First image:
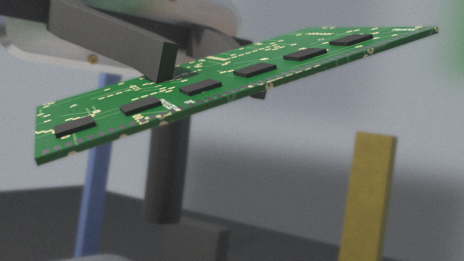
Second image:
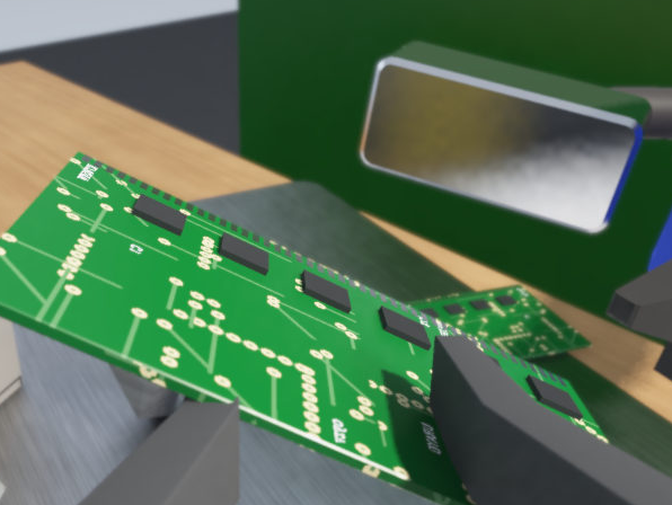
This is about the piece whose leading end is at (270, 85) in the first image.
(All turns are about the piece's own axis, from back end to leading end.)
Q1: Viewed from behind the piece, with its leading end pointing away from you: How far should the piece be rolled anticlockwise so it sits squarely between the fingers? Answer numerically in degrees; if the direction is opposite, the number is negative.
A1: +25
